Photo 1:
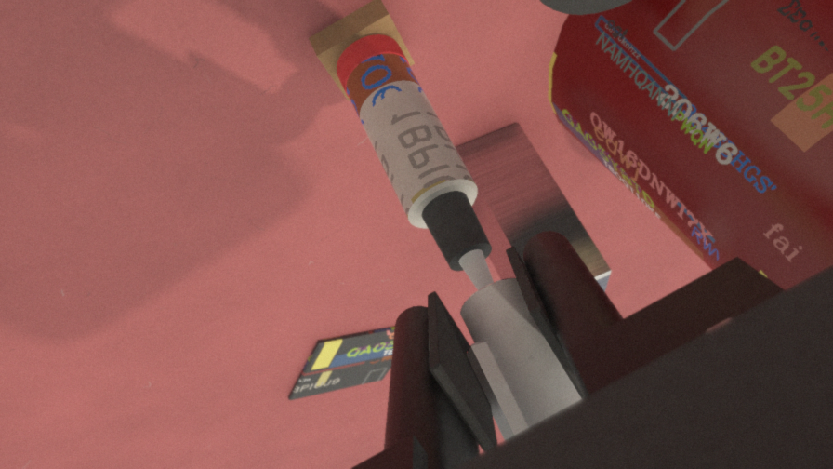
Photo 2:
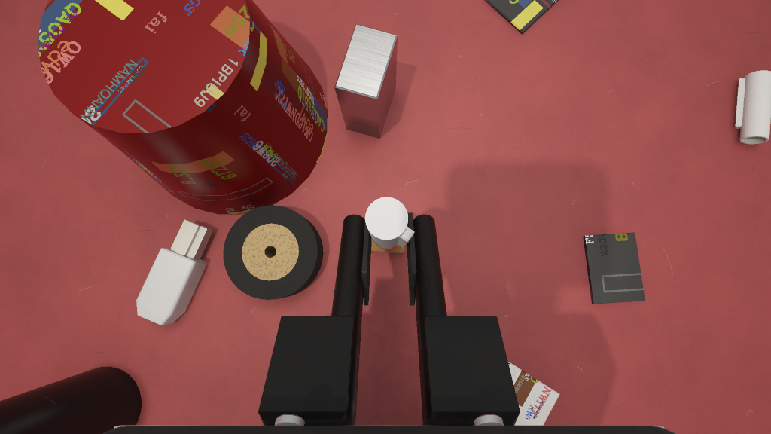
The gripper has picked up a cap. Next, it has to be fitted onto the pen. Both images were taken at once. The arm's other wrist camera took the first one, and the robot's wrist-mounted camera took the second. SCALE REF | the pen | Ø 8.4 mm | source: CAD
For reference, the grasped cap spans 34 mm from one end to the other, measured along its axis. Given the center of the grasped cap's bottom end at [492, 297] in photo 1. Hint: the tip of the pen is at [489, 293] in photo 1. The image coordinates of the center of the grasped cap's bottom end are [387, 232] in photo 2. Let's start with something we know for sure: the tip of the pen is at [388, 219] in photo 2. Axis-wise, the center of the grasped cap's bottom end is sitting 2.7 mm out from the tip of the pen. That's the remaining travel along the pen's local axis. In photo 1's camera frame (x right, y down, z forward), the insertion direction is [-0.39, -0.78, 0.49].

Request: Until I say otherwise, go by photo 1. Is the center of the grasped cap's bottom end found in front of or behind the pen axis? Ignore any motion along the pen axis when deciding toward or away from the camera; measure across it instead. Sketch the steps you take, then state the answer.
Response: Leading end at [492, 297], pen at [489, 293]
Gap along the axis ≈ 2.7 mm
Pushed straight on, it lands at [484, 283]
Its miss has a component of 11.5 px toward the viewer
Scale that way ≈ 2.54 px/mm
Offset = 11.5 / 2.54 = 4.5 mm
So: In front
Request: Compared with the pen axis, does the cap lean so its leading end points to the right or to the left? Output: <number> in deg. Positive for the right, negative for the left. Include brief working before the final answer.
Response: Leading end at [492, 297]
10 mm back along its center line: [522, 355]
If it were straight, that would be at [522, 355]
The difference has a component of 0.0 px to the left
At about 6.95 px/mm, that's 0.0 / 6.95 = 0.0 mm
Its tail end leans asin(0.0 / 10) = 0° that way
So: 0
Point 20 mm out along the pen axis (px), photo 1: [549, 407]
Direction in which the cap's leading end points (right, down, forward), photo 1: [-0.39, -0.78, 0.49]
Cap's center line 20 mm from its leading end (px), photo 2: [386, 224]
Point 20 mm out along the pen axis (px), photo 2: [388, 210]
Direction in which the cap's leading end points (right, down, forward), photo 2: [0.00, 0.14, 0.99]
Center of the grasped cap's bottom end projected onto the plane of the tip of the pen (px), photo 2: [387, 233]
